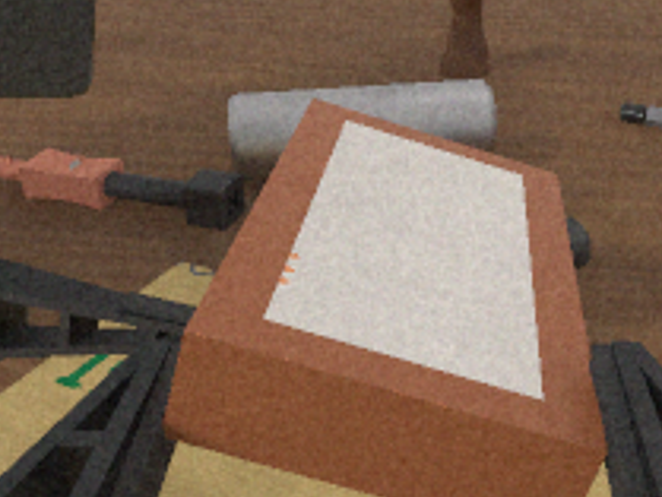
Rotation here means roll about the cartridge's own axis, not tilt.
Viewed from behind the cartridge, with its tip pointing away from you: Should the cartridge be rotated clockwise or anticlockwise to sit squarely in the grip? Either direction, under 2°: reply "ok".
Anticlockwise
